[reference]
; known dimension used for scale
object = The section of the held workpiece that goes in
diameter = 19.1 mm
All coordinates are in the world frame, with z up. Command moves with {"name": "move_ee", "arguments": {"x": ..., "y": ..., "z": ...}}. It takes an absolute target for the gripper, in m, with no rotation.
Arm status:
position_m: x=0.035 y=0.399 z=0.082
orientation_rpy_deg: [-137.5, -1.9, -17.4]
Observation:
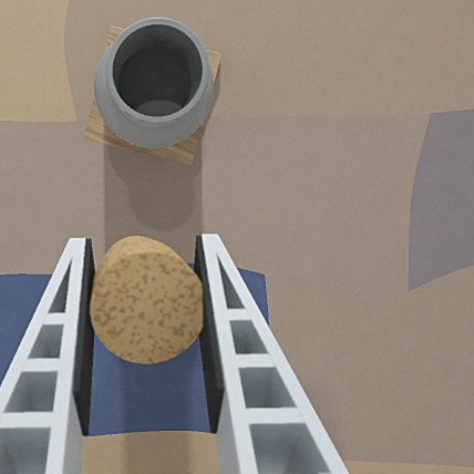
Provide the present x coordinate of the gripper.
0.035 m
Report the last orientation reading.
[-137.5, -1.9, -17.4]
